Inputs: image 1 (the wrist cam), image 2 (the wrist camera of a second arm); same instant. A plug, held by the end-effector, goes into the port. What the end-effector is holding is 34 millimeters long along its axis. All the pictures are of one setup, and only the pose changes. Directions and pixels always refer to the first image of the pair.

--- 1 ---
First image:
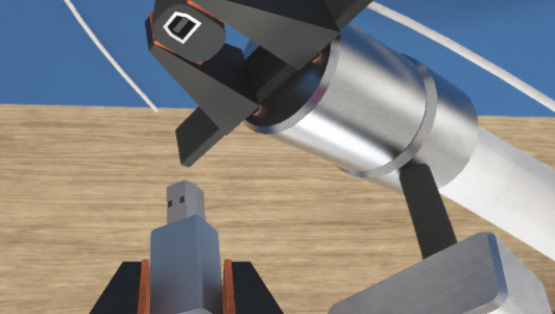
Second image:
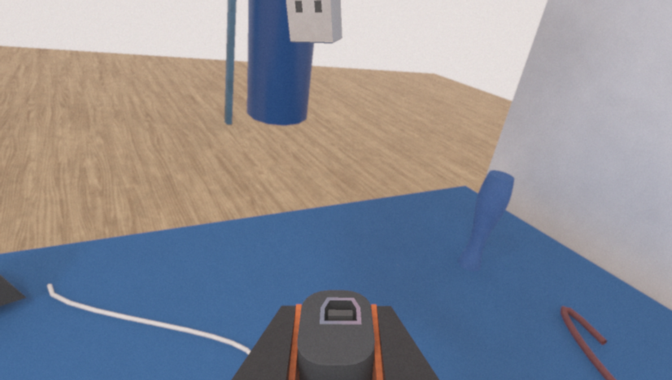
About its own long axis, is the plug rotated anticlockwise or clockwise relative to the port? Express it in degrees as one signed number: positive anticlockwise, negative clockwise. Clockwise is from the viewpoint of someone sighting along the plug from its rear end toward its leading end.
-22
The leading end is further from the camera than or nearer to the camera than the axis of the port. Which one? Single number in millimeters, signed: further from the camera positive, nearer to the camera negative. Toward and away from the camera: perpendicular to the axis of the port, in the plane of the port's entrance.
6.1
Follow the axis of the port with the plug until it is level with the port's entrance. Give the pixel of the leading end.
[183, 41]

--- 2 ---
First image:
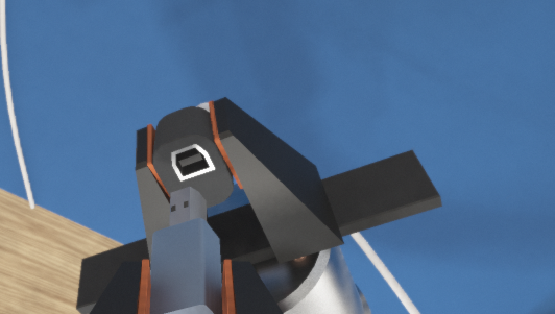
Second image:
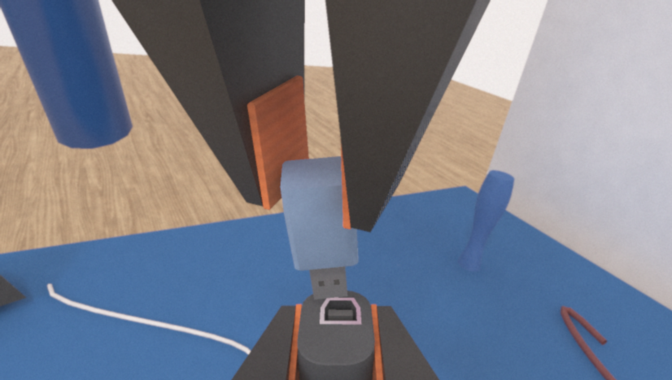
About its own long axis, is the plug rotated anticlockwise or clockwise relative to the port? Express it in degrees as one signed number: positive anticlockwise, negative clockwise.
3
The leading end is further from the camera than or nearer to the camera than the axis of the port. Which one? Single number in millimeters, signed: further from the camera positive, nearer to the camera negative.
3.9
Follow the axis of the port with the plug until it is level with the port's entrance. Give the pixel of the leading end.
[186, 173]

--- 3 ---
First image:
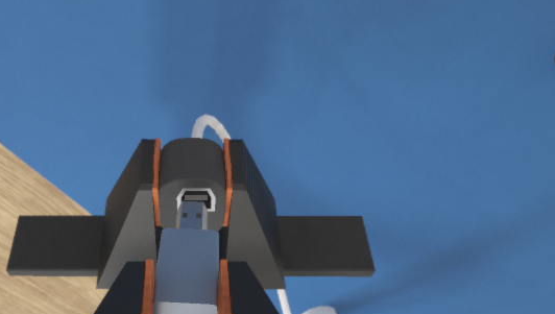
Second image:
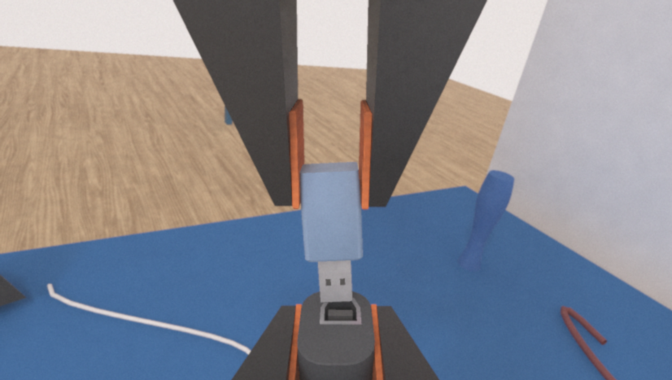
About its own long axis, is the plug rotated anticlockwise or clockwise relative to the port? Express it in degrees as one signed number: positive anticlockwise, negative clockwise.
0
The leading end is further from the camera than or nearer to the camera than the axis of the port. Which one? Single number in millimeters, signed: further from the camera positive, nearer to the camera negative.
-0.8
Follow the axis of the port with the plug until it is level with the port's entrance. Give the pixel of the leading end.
[192, 198]

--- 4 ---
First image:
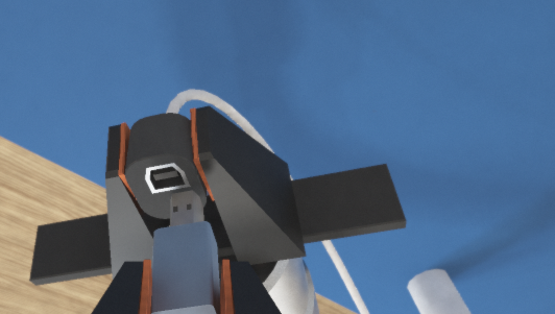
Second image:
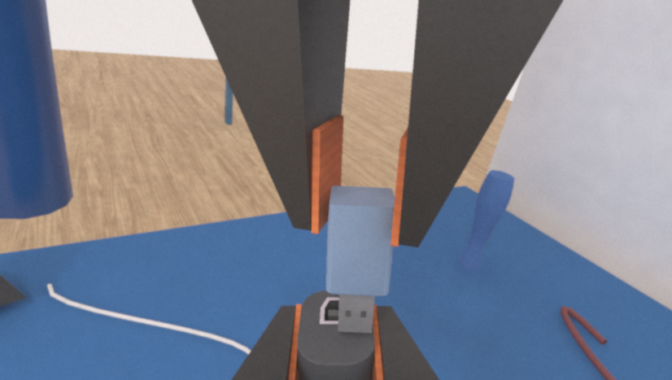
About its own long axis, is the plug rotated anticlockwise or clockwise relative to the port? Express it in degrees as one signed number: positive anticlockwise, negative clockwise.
-2
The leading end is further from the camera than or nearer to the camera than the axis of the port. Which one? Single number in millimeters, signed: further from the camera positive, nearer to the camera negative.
5.7
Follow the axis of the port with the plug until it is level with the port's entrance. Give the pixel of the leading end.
[185, 192]

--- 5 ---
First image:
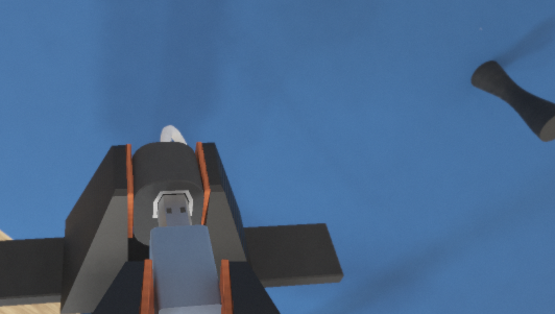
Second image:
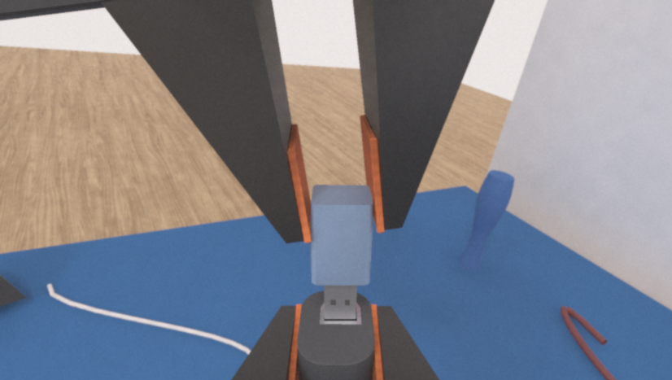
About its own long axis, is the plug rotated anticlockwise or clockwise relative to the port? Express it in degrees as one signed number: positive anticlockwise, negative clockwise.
0
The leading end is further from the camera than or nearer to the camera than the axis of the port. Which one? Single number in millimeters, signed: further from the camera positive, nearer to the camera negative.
-0.1
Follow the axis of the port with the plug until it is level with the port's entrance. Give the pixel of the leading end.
[172, 203]
